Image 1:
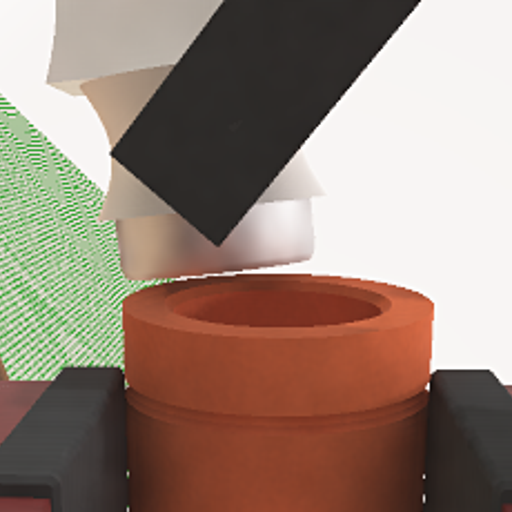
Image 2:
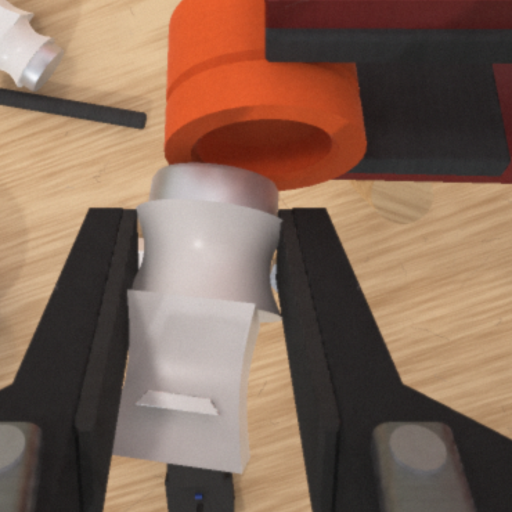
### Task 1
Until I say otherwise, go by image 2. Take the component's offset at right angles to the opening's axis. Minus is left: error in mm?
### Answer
-7.4 mm

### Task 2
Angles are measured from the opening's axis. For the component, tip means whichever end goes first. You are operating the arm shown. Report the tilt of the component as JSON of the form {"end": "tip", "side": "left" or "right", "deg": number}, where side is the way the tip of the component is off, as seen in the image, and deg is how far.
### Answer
{"end": "tip", "side": "right", "deg": 7}

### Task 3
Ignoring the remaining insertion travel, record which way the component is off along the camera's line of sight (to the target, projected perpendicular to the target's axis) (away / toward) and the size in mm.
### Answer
Away, 6.1 mm

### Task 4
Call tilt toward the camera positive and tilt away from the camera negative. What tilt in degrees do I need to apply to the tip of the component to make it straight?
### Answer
-7°

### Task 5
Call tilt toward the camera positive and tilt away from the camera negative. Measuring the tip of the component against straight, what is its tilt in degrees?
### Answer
+7°
